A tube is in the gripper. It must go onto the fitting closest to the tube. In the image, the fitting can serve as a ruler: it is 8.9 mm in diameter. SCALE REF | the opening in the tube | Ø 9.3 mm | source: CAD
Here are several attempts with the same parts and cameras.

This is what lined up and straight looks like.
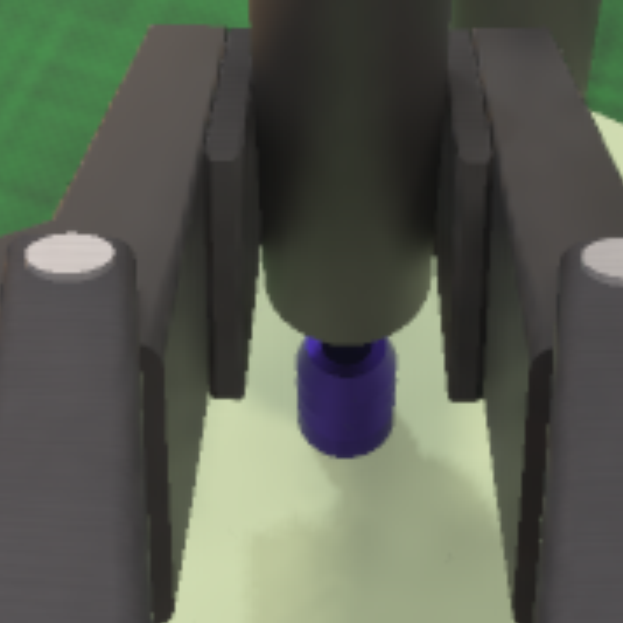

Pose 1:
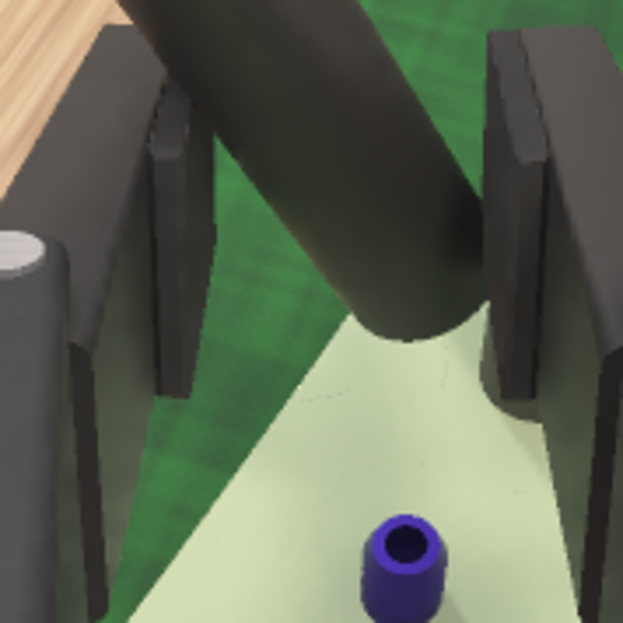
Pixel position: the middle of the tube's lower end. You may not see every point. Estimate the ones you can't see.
(425, 271)
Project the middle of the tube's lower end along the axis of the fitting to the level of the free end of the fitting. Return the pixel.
(406, 519)

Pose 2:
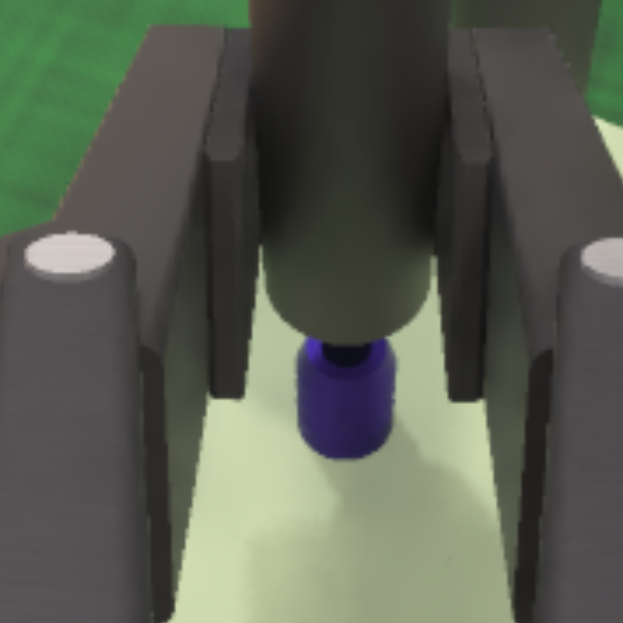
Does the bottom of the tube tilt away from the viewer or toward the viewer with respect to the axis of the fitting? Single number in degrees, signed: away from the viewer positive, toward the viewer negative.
0
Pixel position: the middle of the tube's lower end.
(347, 276)
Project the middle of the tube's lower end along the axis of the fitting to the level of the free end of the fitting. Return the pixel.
(346, 346)

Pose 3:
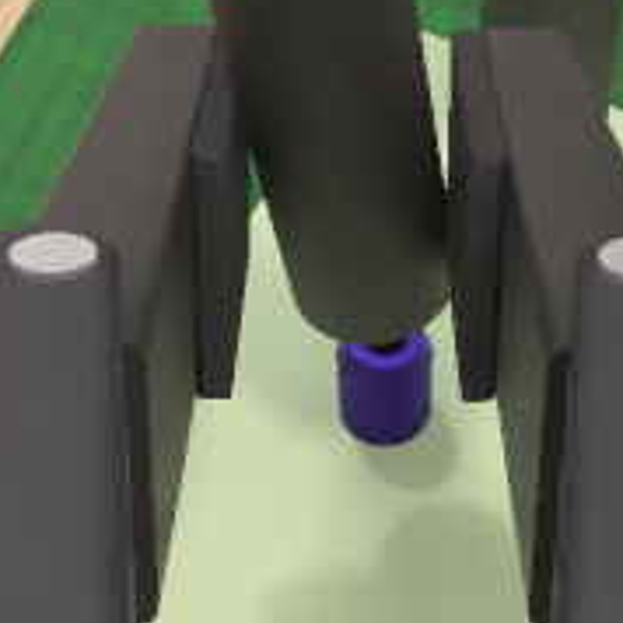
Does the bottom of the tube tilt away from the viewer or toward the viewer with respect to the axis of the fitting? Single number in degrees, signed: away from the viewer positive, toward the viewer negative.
-1
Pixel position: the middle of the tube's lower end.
(374, 276)
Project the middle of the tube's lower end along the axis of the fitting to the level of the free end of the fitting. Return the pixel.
(375, 374)
